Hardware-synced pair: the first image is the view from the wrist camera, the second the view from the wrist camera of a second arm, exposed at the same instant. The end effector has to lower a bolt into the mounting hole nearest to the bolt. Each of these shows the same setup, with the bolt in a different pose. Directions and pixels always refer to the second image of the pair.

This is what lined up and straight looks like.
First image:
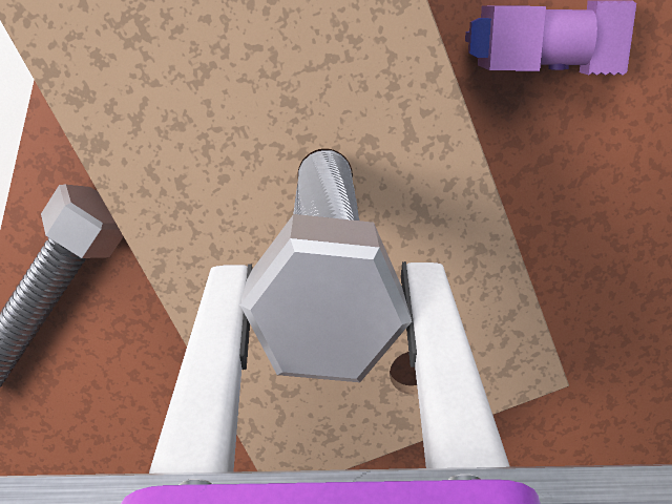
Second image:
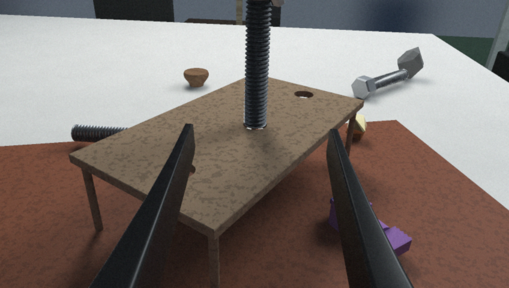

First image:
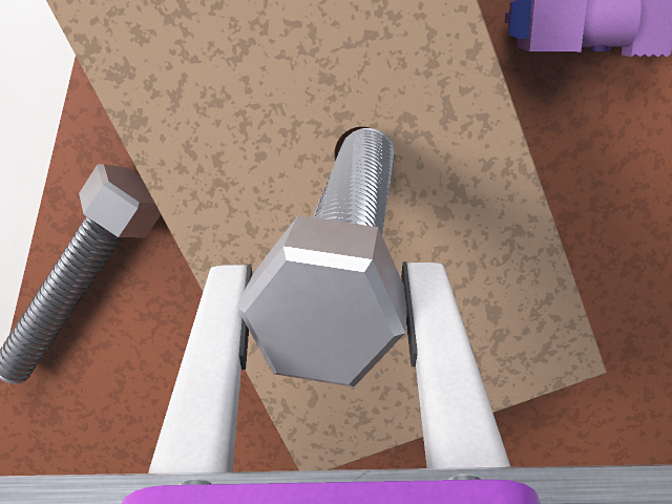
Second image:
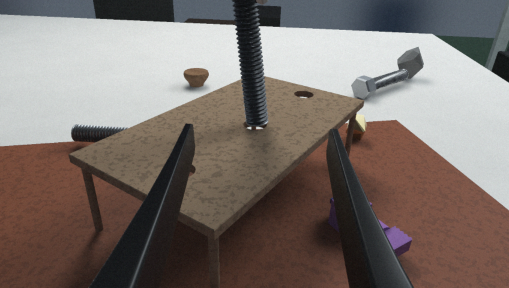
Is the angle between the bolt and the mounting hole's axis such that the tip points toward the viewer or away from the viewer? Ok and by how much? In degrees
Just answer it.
Toward, 2.1 degrees

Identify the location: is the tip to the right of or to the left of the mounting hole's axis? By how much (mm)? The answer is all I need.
Right, 1 mm

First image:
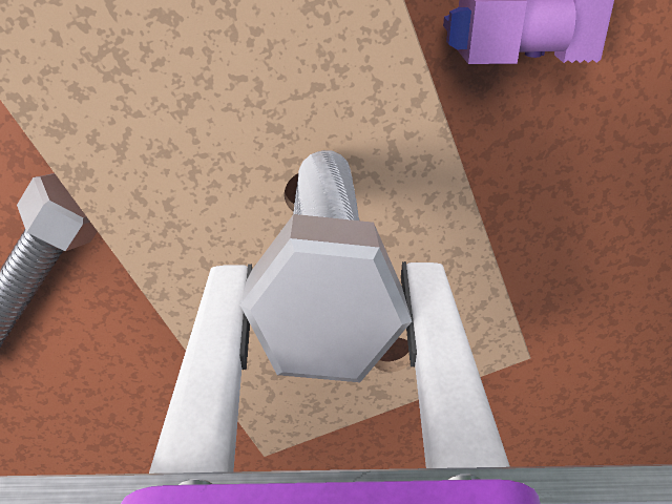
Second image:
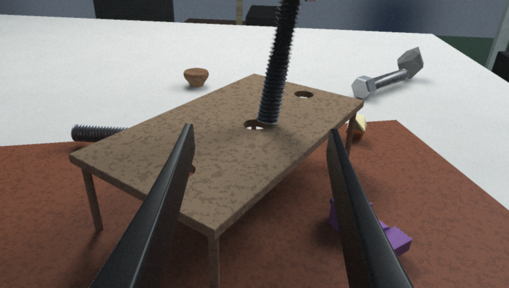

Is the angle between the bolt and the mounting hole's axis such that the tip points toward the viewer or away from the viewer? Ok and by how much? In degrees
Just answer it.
Toward, 11.3 degrees

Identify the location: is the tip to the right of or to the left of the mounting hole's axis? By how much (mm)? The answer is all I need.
Right, 8 mm

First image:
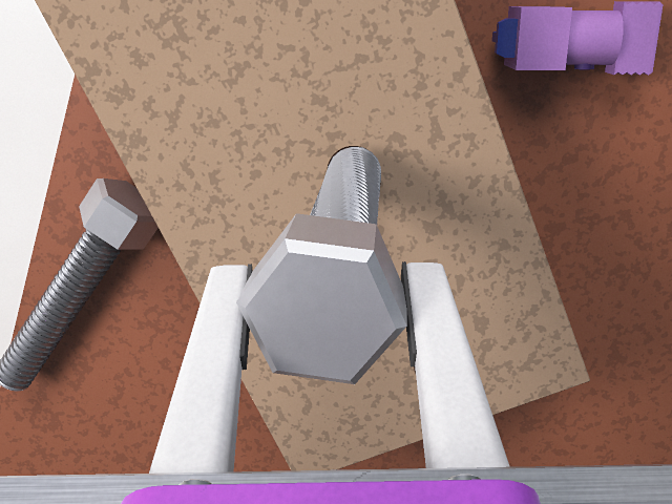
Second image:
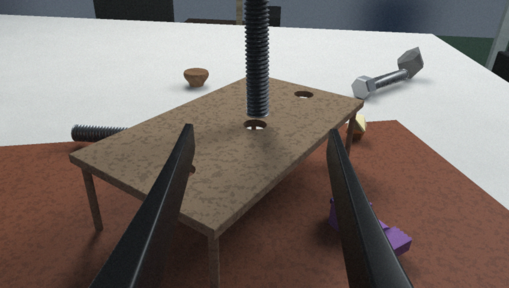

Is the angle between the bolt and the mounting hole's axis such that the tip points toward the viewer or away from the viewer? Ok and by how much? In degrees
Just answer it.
Toward, 2.8 degrees

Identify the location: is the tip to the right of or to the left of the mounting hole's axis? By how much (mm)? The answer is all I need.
Right, 2 mm
